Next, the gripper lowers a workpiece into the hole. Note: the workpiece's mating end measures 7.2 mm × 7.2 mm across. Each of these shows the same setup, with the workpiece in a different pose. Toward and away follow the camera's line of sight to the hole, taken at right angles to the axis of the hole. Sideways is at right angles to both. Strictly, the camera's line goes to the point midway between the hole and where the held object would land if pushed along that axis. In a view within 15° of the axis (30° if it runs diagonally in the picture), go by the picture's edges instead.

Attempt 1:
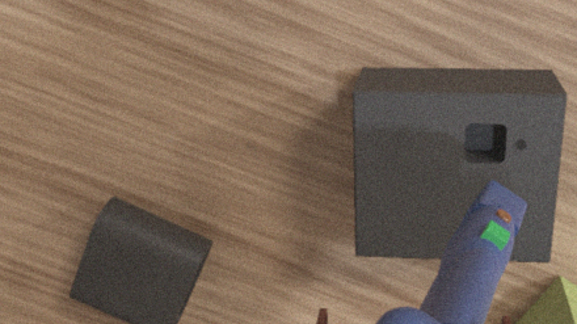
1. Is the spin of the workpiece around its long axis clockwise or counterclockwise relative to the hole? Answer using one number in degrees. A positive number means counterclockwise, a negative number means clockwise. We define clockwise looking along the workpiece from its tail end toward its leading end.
-30.2
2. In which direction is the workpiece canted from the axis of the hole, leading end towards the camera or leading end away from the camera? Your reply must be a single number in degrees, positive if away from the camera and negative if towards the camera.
3.3
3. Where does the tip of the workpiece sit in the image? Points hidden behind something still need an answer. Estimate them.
(498, 204)
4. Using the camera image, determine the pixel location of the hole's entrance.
(485, 143)

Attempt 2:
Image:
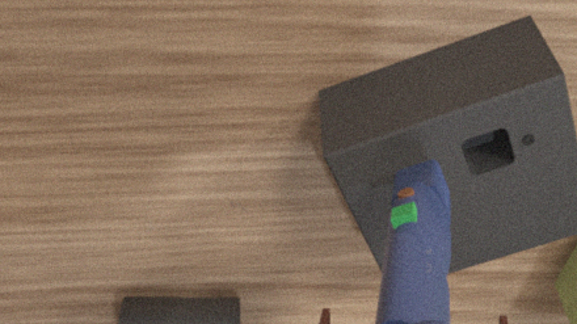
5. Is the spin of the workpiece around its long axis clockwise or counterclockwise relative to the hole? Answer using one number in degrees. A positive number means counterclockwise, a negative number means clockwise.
2.3
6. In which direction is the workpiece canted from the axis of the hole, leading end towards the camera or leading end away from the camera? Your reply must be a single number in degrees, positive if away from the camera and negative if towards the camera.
15.2
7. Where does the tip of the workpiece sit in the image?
(422, 180)
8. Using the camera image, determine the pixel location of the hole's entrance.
(488, 152)

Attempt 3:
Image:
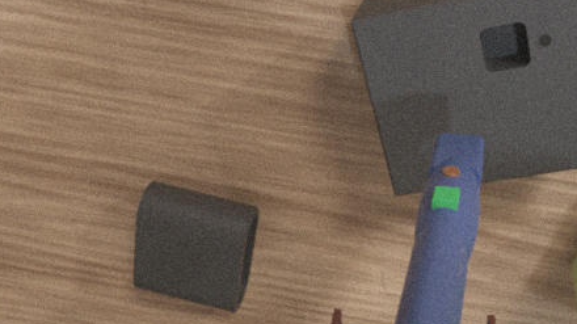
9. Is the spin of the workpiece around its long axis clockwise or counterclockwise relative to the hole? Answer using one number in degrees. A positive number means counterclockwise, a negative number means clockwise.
-12.8
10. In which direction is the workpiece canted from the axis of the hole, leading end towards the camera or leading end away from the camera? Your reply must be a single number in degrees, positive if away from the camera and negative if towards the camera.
-5.4
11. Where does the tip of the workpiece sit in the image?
(460, 150)
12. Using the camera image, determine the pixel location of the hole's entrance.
(505, 47)

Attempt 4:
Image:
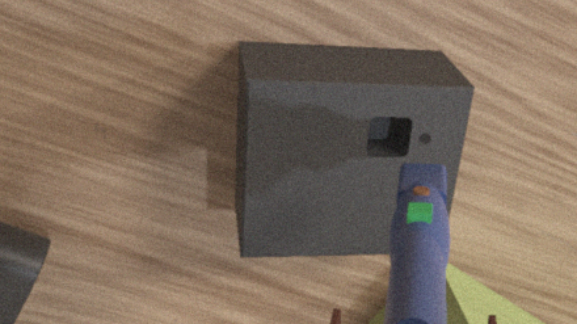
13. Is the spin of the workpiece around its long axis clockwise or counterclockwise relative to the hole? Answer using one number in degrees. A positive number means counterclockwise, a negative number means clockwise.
7.3
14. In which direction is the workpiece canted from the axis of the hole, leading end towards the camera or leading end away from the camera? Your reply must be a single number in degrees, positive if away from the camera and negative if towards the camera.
10.9
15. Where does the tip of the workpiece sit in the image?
(422, 180)
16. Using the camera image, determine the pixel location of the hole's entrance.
(389, 137)

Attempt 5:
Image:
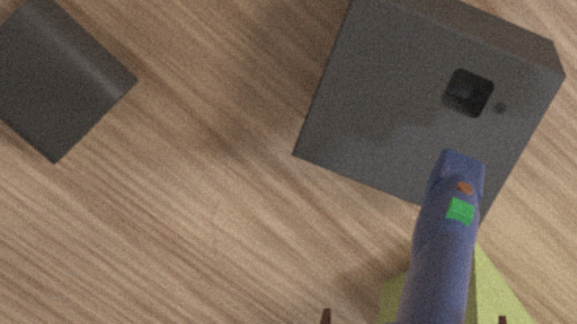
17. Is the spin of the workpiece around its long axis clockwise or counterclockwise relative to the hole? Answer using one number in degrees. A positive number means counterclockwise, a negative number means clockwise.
1.1
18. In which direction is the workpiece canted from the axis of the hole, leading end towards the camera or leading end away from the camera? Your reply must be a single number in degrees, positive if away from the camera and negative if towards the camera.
0.6
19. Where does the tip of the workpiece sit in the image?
(456, 169)
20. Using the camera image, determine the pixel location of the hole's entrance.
(467, 93)

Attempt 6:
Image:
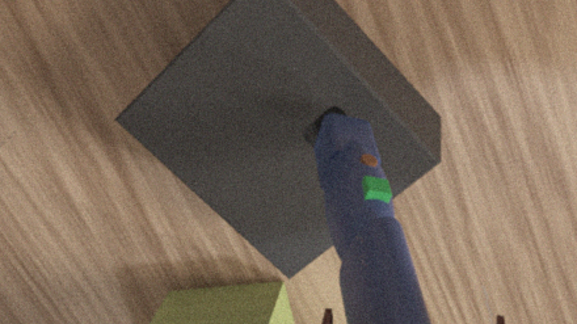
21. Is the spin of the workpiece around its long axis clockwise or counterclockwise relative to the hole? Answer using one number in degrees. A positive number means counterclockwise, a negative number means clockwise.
28.8
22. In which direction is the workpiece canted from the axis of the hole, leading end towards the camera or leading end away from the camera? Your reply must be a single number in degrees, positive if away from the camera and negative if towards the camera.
-6.7
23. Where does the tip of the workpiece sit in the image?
(340, 131)
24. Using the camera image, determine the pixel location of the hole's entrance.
(334, 136)

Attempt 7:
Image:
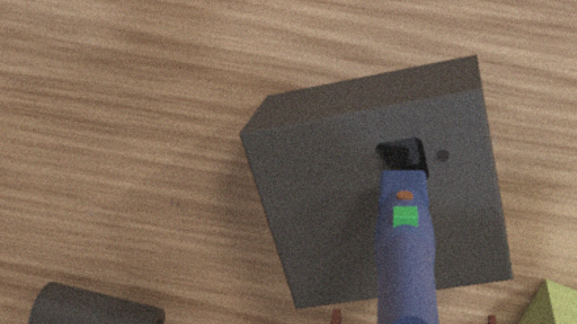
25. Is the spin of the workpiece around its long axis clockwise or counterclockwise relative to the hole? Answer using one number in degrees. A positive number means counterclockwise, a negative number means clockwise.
-12.3
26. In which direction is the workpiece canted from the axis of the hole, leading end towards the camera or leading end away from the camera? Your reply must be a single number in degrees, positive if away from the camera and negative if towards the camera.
1.2
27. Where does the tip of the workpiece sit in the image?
(402, 187)
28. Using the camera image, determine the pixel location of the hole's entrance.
(402, 162)

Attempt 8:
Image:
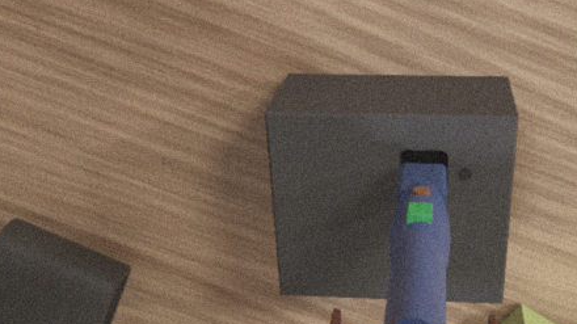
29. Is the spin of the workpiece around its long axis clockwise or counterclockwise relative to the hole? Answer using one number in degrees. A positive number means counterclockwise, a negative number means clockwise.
0.0
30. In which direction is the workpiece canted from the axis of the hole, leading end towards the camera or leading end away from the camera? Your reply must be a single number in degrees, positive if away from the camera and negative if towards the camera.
0.0
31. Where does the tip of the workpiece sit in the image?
(422, 180)
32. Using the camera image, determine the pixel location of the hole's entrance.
(423, 172)
